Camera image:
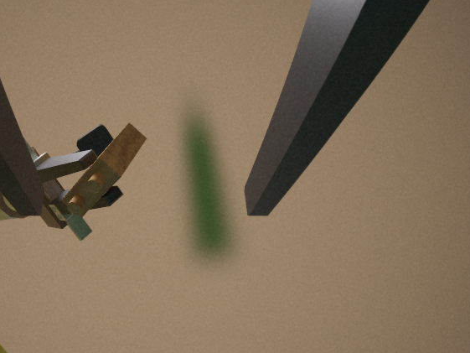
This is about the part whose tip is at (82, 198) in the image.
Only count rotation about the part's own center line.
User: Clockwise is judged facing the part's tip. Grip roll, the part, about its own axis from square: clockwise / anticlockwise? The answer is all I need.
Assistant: anticlockwise
